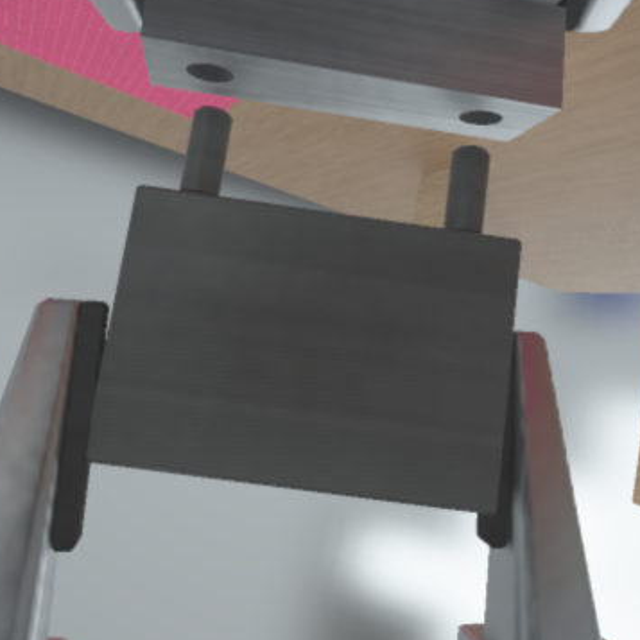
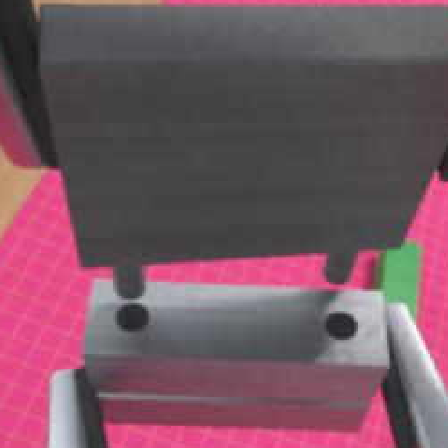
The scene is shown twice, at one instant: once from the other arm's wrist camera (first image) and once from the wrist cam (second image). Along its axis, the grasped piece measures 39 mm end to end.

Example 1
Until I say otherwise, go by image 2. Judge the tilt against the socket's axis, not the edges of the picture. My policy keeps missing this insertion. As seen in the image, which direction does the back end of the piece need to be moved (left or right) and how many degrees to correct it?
Left, 3 degrees
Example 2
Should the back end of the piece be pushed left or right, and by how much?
Left, 3°
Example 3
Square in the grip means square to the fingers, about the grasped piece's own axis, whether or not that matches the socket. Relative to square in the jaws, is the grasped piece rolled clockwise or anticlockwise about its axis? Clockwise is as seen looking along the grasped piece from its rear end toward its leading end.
Anticlockwise
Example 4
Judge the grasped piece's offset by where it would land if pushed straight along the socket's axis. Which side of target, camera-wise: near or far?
Far.
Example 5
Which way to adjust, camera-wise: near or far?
Near.
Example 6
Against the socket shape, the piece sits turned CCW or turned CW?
CCW
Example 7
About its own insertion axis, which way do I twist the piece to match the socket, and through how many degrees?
Clockwise, through 10 degrees.
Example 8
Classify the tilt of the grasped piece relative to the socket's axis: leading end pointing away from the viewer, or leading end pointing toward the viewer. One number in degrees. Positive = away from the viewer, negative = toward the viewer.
0
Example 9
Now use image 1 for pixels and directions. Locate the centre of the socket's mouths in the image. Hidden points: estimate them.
(351, 96)
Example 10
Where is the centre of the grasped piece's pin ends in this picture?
(343, 130)
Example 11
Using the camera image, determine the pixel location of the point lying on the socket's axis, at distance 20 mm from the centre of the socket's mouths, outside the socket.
(334, 280)
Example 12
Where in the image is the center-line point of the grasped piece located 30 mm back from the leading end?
(305, 393)
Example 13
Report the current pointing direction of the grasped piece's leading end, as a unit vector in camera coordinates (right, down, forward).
[0.13, -0.98, 0.17]
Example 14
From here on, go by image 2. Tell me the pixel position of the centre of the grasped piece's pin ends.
(235, 282)
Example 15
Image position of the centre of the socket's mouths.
(237, 321)
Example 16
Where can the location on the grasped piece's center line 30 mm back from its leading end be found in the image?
(256, 110)
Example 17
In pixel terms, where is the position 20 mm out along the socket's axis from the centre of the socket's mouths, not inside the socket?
(241, 226)
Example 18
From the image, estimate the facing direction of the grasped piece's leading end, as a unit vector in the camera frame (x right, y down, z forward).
[-0.10, 0.49, 0.87]
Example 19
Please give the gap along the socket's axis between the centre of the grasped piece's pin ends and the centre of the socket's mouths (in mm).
2.2 mm
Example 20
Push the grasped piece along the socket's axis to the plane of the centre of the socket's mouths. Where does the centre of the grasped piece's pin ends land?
(235, 291)
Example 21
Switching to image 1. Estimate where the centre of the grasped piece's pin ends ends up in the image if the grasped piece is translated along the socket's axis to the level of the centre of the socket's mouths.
(345, 112)
